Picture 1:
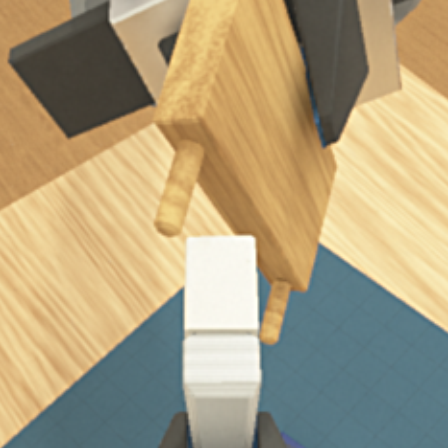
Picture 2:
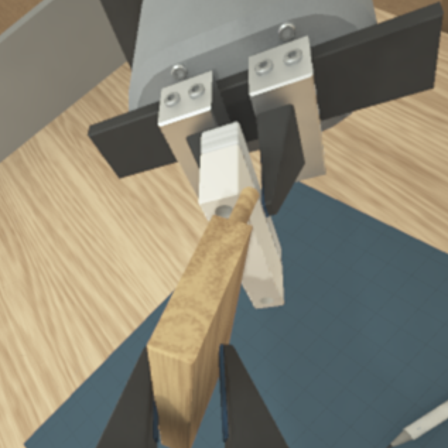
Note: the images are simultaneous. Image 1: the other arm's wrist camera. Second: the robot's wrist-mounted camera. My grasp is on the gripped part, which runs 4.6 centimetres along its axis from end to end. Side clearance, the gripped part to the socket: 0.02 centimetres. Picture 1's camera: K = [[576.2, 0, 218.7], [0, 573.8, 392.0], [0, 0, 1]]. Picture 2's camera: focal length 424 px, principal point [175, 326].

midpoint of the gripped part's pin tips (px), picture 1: [226, 298]
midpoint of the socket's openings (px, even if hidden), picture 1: [221, 331]
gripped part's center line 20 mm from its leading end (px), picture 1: [254, 196]
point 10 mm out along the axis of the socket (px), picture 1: [220, 285]
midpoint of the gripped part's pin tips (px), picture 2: [238, 260]
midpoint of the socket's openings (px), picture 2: [248, 263]
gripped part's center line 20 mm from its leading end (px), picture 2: [213, 319]
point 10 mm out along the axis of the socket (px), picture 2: [249, 294]
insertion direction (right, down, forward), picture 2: [0.06, -0.91, 0.42]
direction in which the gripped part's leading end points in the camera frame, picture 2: [0.38, -0.79, 0.47]
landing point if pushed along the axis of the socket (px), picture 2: [238, 250]
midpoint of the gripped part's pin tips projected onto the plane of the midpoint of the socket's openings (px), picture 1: [227, 313]
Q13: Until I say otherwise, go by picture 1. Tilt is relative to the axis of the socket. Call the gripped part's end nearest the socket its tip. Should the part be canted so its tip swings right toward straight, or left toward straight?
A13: Right
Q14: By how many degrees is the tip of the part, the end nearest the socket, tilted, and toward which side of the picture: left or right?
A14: 15° to the left
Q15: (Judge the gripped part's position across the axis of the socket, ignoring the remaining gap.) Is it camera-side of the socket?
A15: Yes.
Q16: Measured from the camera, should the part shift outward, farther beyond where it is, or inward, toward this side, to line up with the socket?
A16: Outward
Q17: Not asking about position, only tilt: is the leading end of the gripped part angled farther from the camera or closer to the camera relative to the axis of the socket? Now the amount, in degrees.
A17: 13 deg farther
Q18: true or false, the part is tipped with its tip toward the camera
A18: false
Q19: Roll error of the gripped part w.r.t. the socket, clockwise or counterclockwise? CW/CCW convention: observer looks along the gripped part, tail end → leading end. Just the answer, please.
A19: clockwise
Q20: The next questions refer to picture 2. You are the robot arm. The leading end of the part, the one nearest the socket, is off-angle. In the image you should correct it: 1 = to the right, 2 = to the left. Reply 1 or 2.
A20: 2
